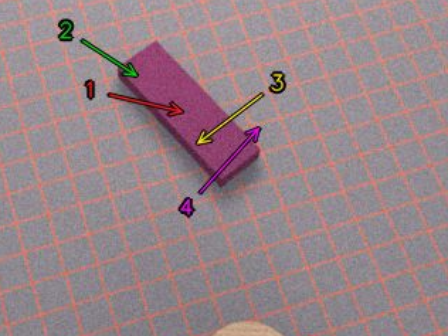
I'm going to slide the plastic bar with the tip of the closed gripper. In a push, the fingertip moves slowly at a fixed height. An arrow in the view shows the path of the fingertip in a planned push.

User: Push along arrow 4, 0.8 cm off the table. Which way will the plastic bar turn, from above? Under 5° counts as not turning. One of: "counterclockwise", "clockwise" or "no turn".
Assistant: counterclockwise
